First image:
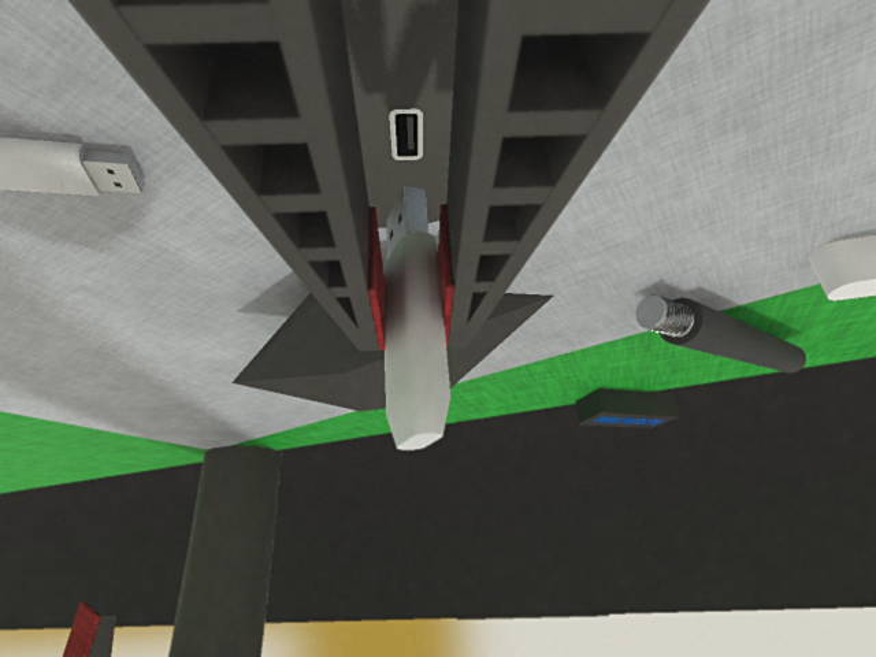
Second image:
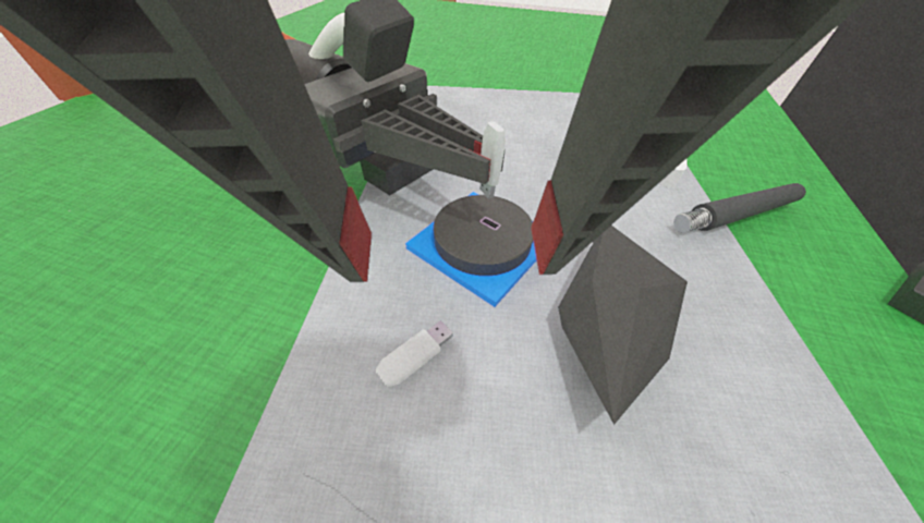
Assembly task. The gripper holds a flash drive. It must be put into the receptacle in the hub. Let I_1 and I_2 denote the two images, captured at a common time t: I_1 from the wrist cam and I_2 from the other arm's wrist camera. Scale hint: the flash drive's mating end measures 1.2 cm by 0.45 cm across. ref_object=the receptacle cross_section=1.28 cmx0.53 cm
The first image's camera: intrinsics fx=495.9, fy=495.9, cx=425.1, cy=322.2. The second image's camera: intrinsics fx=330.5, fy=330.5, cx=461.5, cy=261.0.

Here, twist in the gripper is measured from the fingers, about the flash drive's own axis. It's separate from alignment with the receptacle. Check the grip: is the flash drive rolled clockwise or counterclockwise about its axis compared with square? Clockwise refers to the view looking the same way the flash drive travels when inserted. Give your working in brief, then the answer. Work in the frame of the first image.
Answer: Across its leading end, its midline runs from [394, 203] to [415, 207]
Square in the fingers, that would run from [394, 206] to [416, 205]
So it's rolled about 21° clockwise
=> Clockwise

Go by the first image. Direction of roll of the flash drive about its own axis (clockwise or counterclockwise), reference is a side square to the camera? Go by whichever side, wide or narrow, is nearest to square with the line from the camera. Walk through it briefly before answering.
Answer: Across its leading end, its midline runs from [394, 203] to [415, 207]
Square to the camera, that would run from [394, 206] to [416, 205]
So it's rolled about 21° clockwise
=> Clockwise

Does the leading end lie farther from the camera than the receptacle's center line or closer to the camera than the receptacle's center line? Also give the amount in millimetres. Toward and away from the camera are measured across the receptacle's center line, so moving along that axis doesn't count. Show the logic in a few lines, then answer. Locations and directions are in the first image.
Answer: The first image: leading end at [405, 205], receptacle at [407, 136]
The second image: leading end at [486, 193], receptacle at [490, 223]
Let g be the gap along the axis, d the offset away from the first image's camera, and s the offset to the right in the first image
s ≈ -1.0 mm
In the first image it looks 13.3 mm out along the axis: 0.67 g + 0.74 d = 13.3
In the second image it looks 20.1 mm out along the axis: 0.74 g - 0.35 d + 0.57 s = 20.1
Solving: g = 25.5 mm, d = -5.1 mm
=> 5.1 mm closer

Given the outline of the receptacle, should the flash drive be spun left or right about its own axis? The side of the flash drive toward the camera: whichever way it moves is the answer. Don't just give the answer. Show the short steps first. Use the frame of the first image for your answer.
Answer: Across its leading end, its midline runs from [394, 203] to [415, 207]
Matched to the receptacle, that would run from [394, 206] to [416, 205]
So it's rolled about 21° right
=> Left

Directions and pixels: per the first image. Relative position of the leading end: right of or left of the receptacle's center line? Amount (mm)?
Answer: 1.0 mm left

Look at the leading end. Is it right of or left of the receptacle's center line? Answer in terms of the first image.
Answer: Left

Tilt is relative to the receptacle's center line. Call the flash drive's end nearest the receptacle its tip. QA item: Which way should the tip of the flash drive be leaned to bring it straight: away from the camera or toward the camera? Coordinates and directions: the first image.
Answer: The tip should be leaned 2° away from the camera.

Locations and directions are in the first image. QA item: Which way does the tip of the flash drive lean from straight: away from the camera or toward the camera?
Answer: The tip leans 2° toward the camera.
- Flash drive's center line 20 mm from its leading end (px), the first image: [410, 291]
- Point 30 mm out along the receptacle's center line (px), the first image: [411, 238]
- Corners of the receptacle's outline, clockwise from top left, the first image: [394, 113], [417, 113], [418, 156], [397, 156]
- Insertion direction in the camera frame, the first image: [-0.05, -0.89, 0.46]
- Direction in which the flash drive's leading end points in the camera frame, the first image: [-0.06, -0.90, 0.43]
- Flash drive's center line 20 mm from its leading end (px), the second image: [490, 168]
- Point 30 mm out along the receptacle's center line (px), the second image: [493, 190]
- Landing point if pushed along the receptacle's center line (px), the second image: [484, 221]
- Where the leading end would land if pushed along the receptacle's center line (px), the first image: [401, 118]

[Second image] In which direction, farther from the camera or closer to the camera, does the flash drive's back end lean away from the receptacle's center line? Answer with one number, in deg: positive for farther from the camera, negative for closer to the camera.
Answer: 0

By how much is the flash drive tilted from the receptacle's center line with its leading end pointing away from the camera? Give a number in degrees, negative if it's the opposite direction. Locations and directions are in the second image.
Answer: 0
